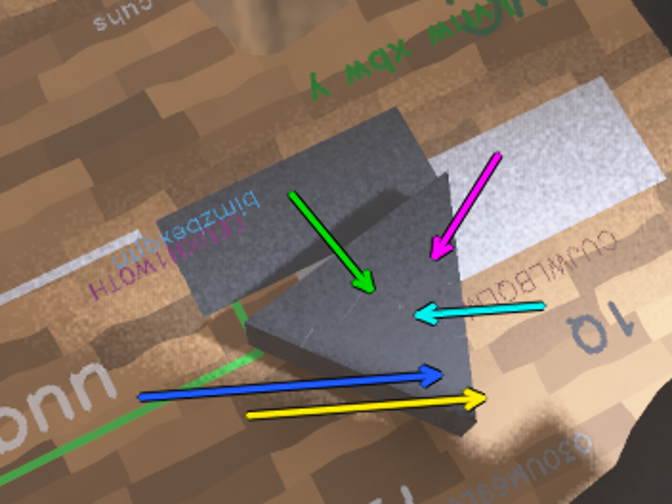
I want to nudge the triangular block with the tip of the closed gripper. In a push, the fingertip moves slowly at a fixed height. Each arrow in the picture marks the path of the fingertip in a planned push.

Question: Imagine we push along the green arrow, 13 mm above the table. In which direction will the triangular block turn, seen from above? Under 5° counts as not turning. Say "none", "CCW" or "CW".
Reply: none
